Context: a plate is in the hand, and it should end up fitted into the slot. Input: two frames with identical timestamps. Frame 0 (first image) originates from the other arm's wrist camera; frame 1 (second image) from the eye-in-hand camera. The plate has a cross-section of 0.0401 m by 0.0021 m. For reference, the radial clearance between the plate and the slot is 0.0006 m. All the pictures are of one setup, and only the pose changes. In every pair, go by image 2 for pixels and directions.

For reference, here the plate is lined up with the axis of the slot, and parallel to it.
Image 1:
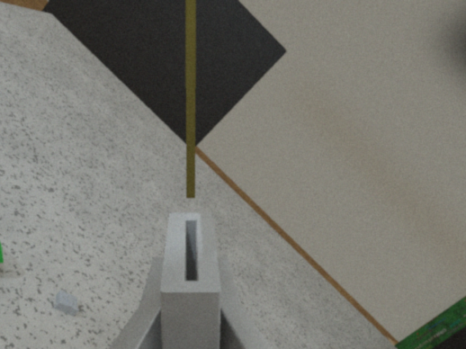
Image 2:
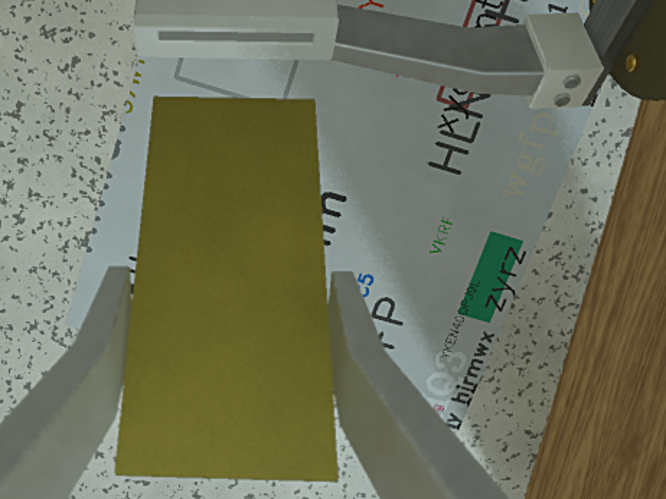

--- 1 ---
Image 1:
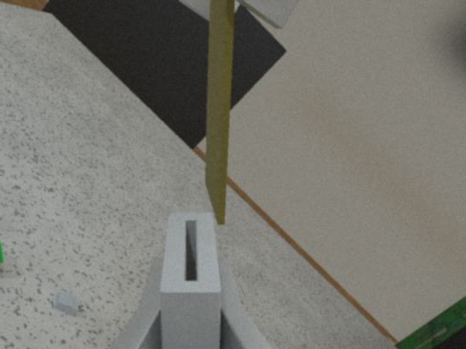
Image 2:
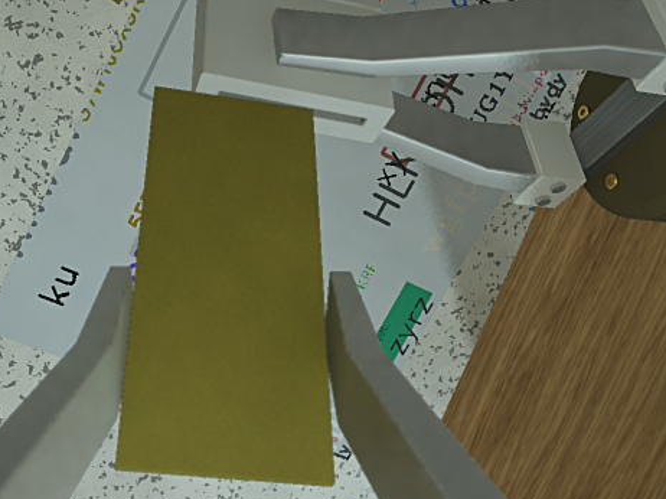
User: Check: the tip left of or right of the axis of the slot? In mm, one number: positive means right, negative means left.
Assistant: -15
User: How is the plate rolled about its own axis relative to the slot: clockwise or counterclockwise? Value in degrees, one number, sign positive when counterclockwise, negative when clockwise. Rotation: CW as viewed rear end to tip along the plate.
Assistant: +3.6
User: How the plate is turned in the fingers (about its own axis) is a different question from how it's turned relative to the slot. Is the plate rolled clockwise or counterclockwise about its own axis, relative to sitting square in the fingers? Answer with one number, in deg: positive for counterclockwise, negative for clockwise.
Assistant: -10.7
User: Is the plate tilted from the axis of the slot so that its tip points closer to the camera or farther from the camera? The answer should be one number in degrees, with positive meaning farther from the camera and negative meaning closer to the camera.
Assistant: +0.9

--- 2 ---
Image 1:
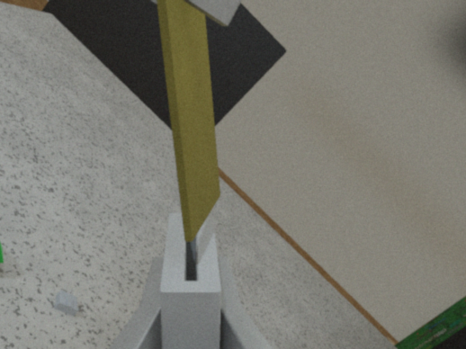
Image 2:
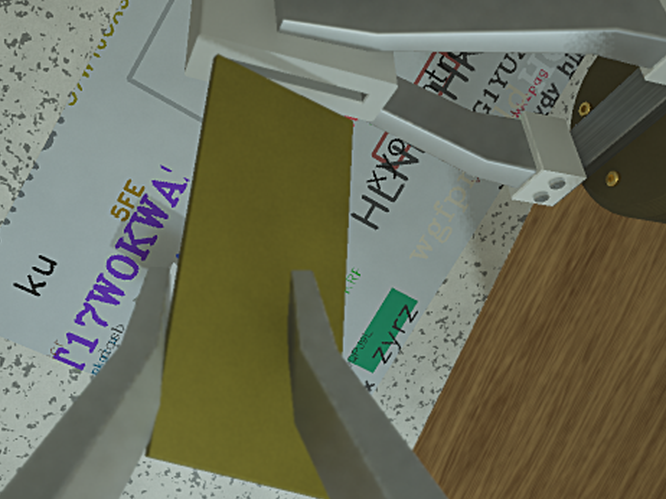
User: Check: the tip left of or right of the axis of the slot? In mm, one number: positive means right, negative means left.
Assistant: -1
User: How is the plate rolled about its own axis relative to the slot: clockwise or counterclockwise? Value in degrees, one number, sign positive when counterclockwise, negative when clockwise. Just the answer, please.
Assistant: -13.8
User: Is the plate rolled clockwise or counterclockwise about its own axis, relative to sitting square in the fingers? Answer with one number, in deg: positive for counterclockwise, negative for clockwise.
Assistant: -30.5
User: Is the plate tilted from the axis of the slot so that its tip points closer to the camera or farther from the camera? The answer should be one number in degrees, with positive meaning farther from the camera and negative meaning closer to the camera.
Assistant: -4.4
